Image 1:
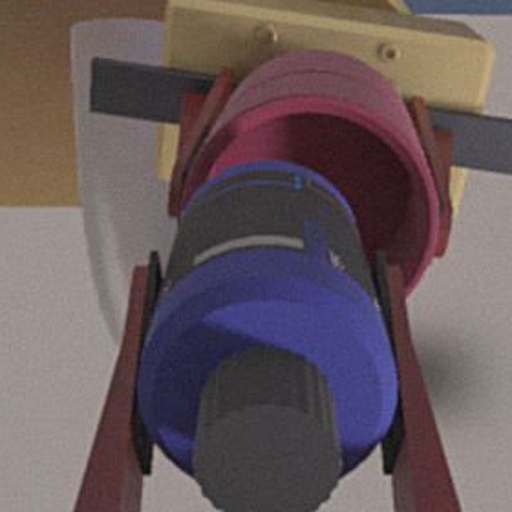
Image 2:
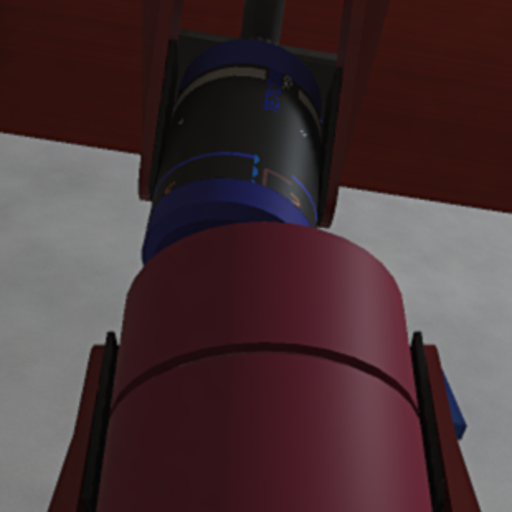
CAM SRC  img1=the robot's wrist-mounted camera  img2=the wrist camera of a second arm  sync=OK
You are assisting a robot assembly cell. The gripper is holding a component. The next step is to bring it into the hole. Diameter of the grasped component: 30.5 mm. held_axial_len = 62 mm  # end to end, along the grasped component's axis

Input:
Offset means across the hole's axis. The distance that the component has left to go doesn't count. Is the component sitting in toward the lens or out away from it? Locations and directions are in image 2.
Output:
in
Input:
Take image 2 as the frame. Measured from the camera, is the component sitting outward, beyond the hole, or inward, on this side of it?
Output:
Inward
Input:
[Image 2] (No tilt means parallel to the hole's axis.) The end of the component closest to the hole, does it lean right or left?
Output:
It leans left.
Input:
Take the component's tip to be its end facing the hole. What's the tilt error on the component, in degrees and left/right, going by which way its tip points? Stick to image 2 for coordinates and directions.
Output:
4.3° left
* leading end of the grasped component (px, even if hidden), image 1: (267,244)
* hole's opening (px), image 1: (308,225)
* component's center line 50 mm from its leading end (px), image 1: (267,404)
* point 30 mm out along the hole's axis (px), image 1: (302,293)
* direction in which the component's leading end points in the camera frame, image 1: [-0.01, -0.43, 0.90]
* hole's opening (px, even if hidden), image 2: (264,323)
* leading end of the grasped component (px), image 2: (226,276)
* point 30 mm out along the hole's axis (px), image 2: (264,202)
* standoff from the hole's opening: 10 mm
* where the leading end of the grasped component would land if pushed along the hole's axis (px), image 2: (224,320)
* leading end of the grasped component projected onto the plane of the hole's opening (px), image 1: (271,224)
